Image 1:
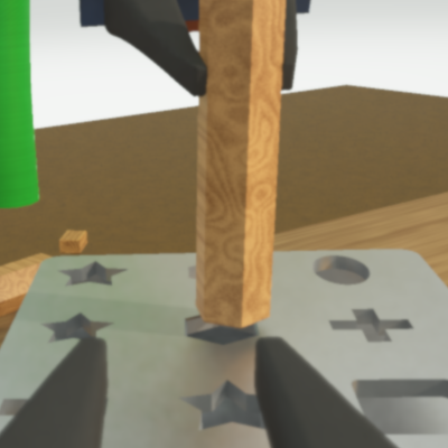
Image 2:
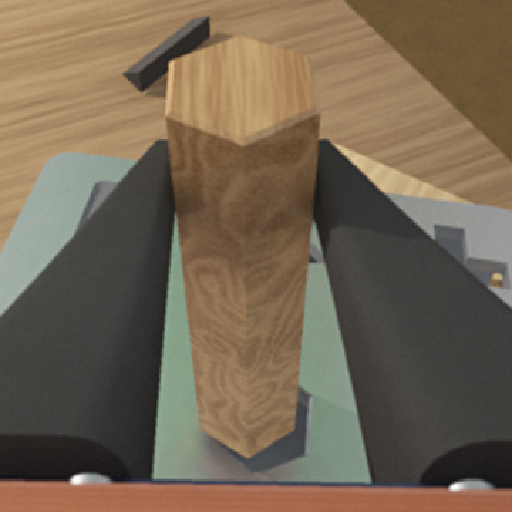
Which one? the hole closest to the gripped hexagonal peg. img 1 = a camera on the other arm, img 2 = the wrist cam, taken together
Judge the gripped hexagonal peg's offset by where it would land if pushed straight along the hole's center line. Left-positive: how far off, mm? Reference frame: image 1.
-4.6 mm

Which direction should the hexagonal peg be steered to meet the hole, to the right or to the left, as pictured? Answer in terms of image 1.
It should be steered to the left.

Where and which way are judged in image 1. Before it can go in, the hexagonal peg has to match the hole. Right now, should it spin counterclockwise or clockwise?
clockwise
